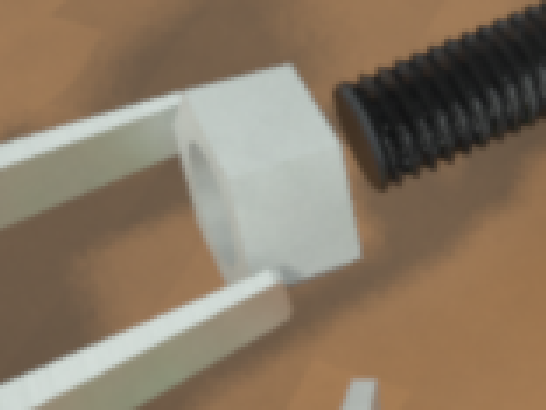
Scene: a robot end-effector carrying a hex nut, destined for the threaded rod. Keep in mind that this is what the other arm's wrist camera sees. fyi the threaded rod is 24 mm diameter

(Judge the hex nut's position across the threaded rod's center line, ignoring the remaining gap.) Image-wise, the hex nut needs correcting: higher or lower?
Higher
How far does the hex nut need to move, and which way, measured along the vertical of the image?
2.5 mm toward the top
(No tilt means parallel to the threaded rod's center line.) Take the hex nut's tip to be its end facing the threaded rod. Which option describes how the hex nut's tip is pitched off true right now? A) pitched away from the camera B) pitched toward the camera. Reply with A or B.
A
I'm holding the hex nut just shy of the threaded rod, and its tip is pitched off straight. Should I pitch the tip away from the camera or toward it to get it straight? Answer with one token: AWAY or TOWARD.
TOWARD
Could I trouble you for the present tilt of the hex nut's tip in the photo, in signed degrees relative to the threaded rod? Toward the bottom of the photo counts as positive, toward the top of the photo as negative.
+6°
